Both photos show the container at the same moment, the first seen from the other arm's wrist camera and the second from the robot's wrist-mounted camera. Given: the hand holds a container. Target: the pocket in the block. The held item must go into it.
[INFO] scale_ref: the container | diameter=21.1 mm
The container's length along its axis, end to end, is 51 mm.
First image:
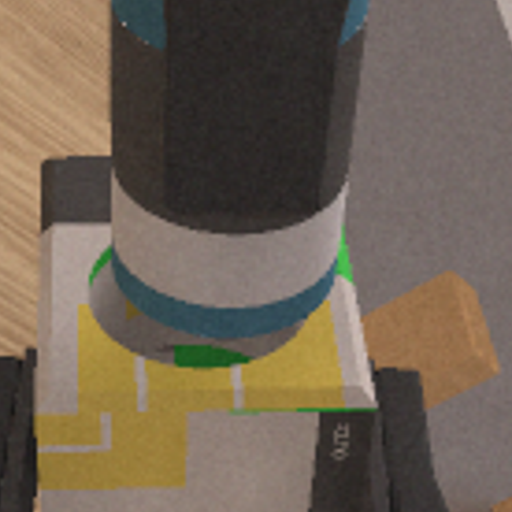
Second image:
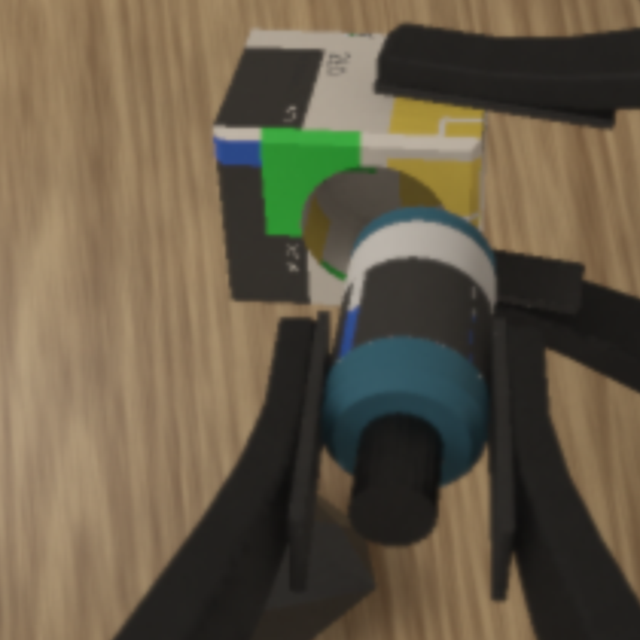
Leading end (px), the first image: [223, 276]
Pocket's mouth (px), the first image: [199, 289]
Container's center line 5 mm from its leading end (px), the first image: [225, 236]
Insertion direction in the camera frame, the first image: [-0.04, 0.74, 0.67]
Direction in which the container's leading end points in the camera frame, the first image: [-0.04, 0.73, 0.68]
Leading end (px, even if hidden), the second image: [424, 258]
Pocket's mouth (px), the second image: [375, 229]
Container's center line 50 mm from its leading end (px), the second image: [393, 512]
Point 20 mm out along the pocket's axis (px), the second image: [360, 311]
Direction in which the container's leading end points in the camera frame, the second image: [0.07, -0.58, 0.81]
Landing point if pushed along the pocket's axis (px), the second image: [428, 224]
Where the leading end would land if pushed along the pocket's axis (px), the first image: [219, 344]

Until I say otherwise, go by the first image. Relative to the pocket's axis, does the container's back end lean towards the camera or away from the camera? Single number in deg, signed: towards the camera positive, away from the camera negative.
0

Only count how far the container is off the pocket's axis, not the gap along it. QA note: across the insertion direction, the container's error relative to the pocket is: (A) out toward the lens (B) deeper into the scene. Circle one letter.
A

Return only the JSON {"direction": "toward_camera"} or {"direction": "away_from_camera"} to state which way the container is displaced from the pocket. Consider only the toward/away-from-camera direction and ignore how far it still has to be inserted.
{"direction": "toward_camera"}

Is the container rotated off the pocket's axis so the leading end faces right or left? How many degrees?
0°

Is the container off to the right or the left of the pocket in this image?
The right

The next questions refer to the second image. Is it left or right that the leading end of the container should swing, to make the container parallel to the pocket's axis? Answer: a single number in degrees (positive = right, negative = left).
0
